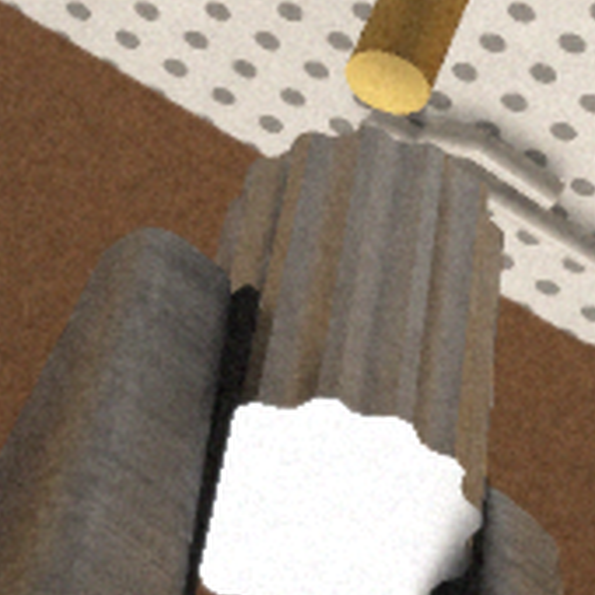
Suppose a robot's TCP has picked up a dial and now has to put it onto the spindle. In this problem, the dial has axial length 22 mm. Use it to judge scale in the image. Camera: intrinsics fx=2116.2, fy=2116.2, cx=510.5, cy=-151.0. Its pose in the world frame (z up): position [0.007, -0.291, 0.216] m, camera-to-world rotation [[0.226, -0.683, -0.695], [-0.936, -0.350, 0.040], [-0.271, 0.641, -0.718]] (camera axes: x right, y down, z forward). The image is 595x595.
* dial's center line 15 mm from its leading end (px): (335, 416)
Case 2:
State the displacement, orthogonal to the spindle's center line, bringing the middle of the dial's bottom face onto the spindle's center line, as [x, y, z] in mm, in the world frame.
[-0.5, 2.5, 0.0]
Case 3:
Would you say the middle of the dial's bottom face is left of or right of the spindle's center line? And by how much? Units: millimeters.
2 mm right
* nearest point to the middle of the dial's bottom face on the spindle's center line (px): (324, 225)
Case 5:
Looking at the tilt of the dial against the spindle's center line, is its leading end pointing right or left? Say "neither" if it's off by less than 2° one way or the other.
left
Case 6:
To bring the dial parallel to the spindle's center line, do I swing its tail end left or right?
left
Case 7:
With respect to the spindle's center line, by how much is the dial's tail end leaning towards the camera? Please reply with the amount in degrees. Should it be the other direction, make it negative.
14
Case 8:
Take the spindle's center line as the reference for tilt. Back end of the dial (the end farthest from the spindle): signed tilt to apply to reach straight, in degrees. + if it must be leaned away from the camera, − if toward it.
14°
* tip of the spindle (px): (387, 82)
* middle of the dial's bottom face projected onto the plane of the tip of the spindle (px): (424, 91)
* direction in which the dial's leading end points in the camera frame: [0.05, -0.51, 0.86]
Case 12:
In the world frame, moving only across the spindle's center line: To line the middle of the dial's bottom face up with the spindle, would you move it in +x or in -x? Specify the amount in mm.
1 mm -x
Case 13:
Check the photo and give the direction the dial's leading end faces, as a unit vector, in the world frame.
[-0.23, 0.17, -0.96]
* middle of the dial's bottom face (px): (364, 235)
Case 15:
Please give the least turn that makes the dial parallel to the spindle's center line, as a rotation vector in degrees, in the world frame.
[-10, -14, 0]
